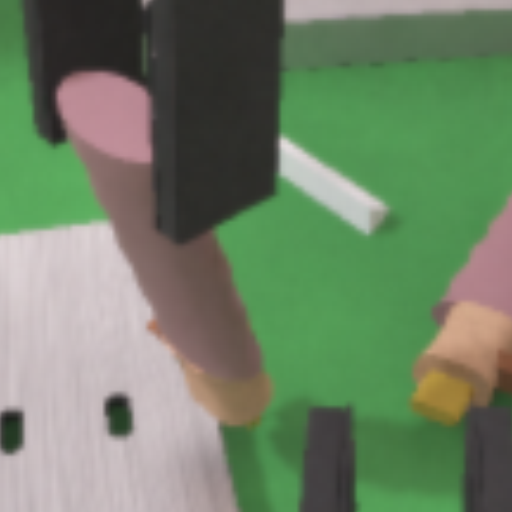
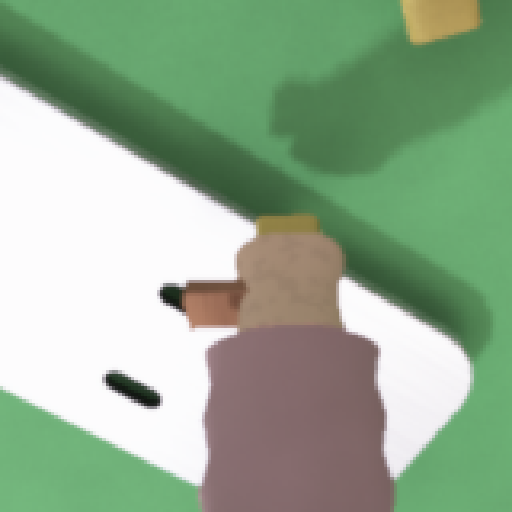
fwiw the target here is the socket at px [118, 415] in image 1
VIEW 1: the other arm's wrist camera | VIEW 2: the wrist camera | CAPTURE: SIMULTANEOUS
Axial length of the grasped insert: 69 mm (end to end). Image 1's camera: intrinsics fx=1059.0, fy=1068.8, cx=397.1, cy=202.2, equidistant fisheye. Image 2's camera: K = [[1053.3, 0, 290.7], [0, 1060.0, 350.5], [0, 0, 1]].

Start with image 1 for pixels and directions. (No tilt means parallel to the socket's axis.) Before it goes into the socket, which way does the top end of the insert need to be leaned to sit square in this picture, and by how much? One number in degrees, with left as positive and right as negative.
-11°

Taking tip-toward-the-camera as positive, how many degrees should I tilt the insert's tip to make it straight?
13 degrees

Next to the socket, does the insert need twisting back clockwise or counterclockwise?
clockwise

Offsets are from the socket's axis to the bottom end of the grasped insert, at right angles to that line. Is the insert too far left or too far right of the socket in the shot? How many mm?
Right, 20 mm

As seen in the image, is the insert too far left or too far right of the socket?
Too far right
